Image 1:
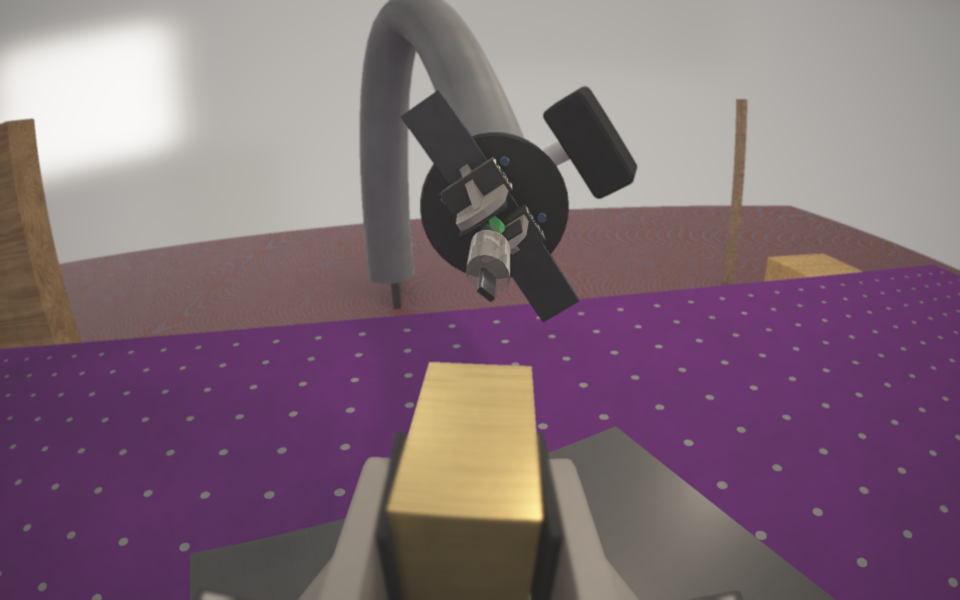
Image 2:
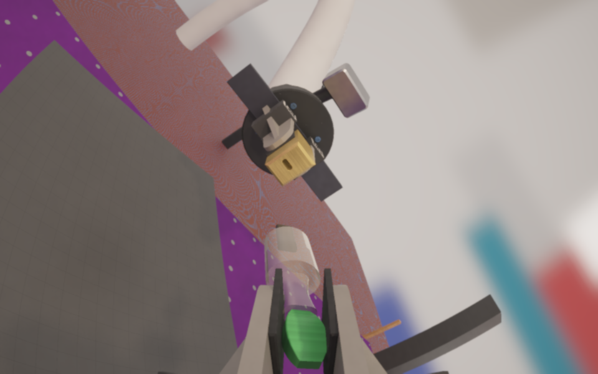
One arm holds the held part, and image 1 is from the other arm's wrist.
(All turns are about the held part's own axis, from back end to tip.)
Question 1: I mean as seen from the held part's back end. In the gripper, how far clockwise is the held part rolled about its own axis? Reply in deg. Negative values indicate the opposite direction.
14
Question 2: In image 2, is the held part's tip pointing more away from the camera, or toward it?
Away
